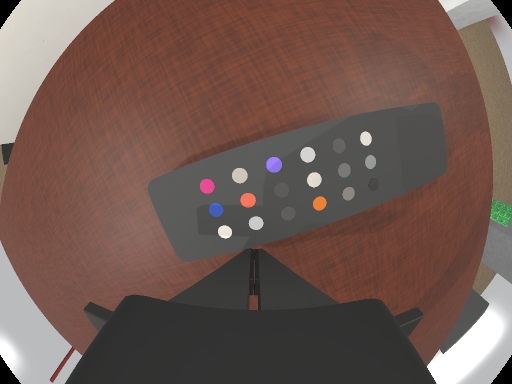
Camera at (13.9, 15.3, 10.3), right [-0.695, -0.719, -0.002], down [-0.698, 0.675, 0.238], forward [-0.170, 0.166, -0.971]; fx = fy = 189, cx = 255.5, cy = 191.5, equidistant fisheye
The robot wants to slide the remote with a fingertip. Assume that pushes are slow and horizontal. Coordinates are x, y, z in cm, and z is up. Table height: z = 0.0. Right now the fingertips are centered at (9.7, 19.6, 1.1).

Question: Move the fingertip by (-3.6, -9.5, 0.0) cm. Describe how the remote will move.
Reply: It slides along with almost no turn.

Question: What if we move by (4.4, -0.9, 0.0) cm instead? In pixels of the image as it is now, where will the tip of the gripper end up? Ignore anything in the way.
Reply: (207, 191)
